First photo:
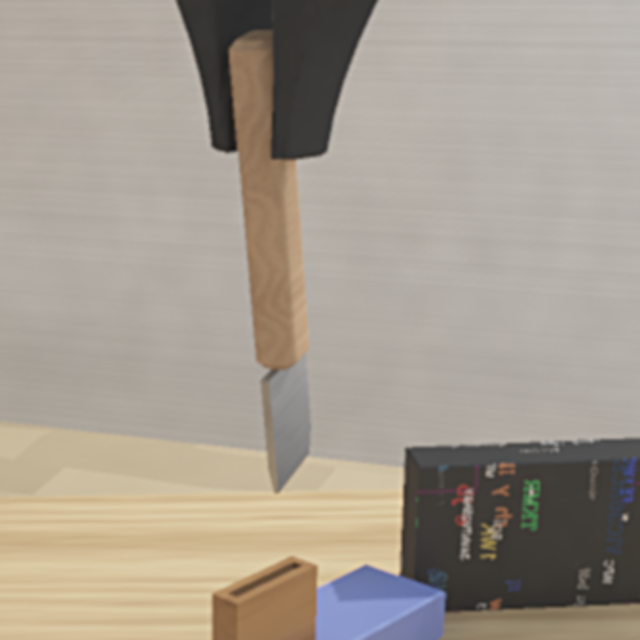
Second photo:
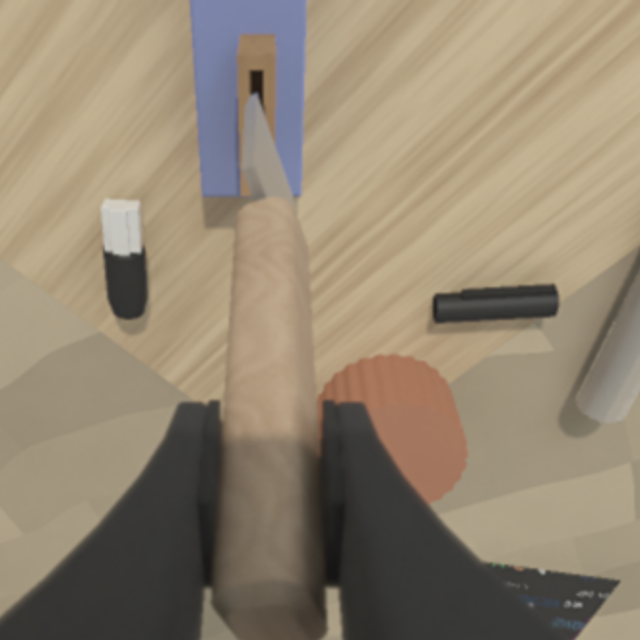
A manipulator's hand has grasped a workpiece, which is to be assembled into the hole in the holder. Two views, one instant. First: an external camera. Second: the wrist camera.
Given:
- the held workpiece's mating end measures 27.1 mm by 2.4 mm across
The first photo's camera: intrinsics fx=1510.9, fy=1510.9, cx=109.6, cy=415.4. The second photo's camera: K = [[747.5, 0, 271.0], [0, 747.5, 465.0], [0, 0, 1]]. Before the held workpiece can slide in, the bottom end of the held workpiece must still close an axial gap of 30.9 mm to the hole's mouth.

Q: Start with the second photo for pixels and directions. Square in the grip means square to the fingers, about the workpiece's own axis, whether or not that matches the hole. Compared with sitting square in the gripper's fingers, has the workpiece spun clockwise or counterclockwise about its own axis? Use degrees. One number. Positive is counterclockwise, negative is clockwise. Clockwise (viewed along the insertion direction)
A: 19
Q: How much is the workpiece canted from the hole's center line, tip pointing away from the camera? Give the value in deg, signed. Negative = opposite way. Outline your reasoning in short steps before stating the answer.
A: Tip at (273,148)
50 mm back along its center line: (272,283)
If it were straight, that would be at (273,249)
The difference has a component of 34.7 px away from the camera
At about 5.33 px/mm, that's 34.7 / 5.33 = 6.5 mm
Its rear end leans asin(6.5 / 50) = 7° that way, so its tip points toward the camera
So: -7
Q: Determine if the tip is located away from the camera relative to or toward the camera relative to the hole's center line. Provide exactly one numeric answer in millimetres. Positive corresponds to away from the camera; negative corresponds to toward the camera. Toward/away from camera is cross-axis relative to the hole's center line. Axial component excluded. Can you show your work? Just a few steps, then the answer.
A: The second photo: tip at (273,148), hole at (257,130)
The first photo: tip at (292,473), hole at (265,578)
Let g be the gap along the axis, d the offset away from the second photo's camera, and s the offset to the right in the second photo
s ≈ 3.8 mm
In the second photo it looks 3.4 mm out along the axis: 0.3 g + 0.95 d - 0.03 s = 3.4
In the first photo it looks 28.7 mm out along the axis: 0.9 g - 0.32 d - 0.29 s = 28.7
Solving: g = 31.0 mm, d = -6.1 mm
So: -6.1
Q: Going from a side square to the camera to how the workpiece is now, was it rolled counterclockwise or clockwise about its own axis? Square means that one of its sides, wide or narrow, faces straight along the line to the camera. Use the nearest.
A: counterclockwise
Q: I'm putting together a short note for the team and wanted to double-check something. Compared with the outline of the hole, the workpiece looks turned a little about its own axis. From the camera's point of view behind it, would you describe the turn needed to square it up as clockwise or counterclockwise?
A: Clockwise
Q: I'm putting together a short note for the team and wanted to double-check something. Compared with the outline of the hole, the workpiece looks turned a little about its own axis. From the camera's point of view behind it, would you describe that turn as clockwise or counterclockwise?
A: Counterclockwise
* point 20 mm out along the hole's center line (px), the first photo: (266,512)
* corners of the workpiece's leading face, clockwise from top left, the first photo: (305,453), (309,454), (278,494), (274,493)
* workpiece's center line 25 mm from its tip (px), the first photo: (285,389)
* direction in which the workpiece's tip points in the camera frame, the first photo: [0.12, 0.91, 0.41]
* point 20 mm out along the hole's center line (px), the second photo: (256,158)
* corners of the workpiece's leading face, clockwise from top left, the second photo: (251,95), (256,93), (292,196), (287,197)
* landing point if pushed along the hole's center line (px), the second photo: (272,106)
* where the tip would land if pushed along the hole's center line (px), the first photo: (290,576)
